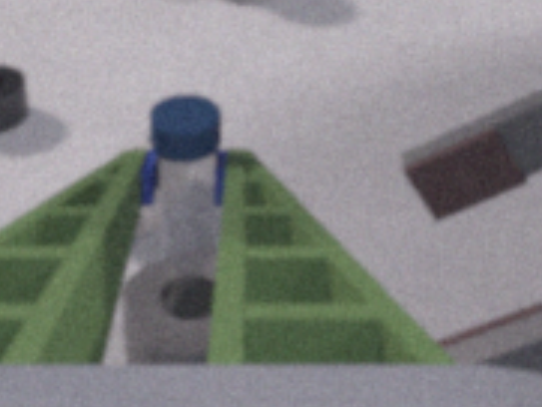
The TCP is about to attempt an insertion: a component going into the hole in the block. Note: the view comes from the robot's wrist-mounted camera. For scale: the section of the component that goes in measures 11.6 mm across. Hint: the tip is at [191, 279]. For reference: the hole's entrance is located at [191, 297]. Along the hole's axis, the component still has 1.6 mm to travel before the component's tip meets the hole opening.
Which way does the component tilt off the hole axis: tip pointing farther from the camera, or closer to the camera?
Farther

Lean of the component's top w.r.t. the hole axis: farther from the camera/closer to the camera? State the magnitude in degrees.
2° closer

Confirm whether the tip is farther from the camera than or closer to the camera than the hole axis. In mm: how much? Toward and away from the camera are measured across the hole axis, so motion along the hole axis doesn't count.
4 mm farther

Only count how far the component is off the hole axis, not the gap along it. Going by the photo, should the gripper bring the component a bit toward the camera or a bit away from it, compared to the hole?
A bit toward the camera, 4 mm.

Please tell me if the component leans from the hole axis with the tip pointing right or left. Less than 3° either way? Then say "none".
none
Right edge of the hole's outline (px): [223, 295]
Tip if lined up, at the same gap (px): [191, 291]
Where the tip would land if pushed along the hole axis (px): [191, 285]
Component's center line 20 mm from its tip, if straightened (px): [188, 204]
